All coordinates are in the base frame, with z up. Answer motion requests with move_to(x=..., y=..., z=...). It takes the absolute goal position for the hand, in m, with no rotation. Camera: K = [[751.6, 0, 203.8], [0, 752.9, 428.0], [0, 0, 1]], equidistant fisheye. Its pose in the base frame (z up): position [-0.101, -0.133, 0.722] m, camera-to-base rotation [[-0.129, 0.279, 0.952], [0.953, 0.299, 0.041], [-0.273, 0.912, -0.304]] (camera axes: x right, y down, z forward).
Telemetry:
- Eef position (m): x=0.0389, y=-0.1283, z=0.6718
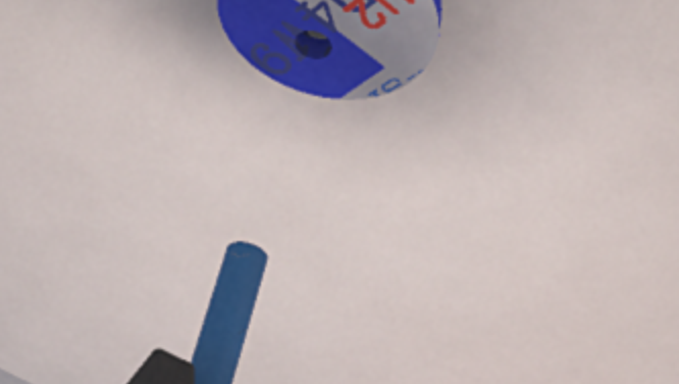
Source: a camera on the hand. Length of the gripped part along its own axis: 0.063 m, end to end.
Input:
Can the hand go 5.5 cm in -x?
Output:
move_to(x=-0.0161, y=-0.1283, z=0.6718)
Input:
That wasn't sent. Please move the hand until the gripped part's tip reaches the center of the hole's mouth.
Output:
move_to(x=0.0391, y=-0.1279, z=0.6006)
